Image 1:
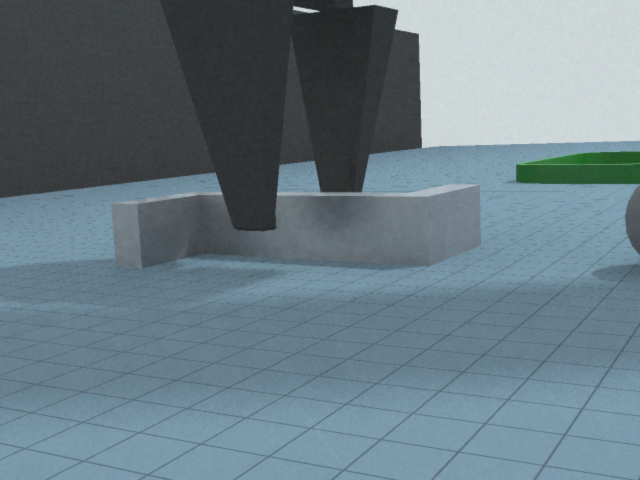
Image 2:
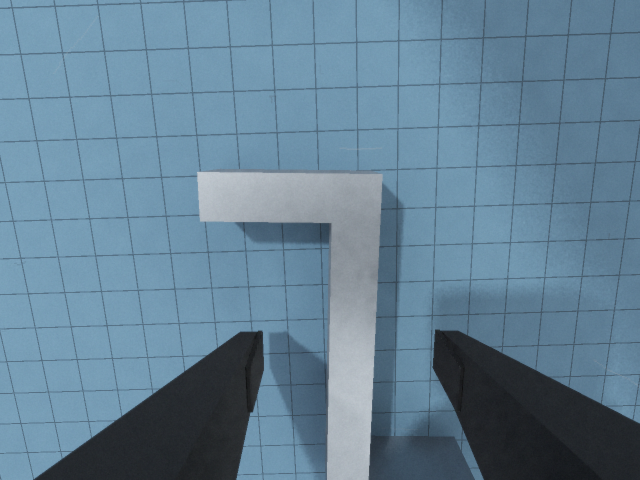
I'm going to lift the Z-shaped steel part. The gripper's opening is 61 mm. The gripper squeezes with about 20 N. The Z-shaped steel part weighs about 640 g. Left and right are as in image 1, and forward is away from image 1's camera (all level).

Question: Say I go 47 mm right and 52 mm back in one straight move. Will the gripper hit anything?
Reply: Yes.
